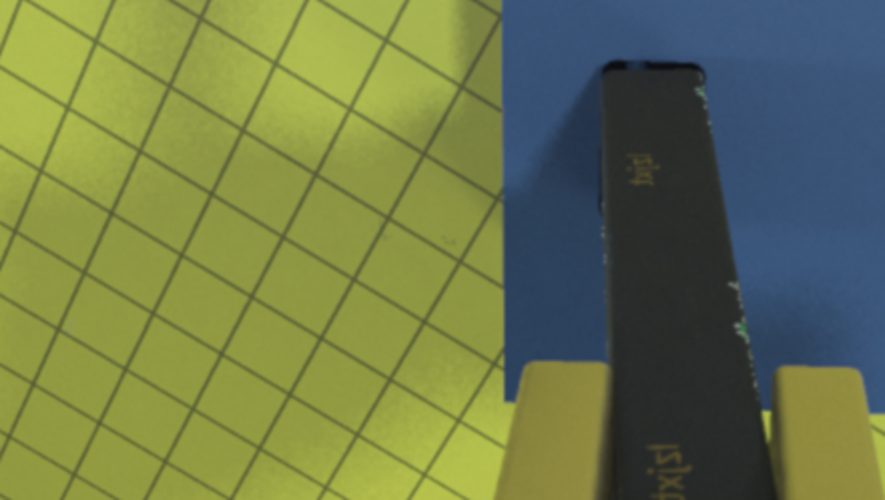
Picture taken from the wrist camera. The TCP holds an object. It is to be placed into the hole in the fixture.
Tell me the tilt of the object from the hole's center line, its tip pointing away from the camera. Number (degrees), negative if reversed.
-5
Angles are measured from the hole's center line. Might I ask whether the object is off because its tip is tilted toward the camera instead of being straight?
Yes
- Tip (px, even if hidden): (651, 146)
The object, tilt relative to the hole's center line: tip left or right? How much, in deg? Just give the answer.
4 degrees left
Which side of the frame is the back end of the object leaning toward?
Right
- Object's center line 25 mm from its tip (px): (660, 240)
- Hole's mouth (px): (651, 143)
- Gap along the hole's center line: 3.3 mm
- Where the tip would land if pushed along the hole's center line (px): (651, 137)
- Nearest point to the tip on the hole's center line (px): (650, 152)
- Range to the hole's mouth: 21.1 cm
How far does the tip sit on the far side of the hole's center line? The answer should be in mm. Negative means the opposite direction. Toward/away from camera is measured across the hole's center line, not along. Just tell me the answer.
-1.0
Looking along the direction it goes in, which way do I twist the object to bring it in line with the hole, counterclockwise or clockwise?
Twist it 2° clockwise.
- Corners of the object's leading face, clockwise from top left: (605, 72), (697, 71), (694, 215), (606, 217)
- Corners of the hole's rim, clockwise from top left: (601, 58), (706, 62), (698, 224), (597, 221)
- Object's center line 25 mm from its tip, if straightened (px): (648, 224)
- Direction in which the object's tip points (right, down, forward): [-0.06, -0.47, 0.88]
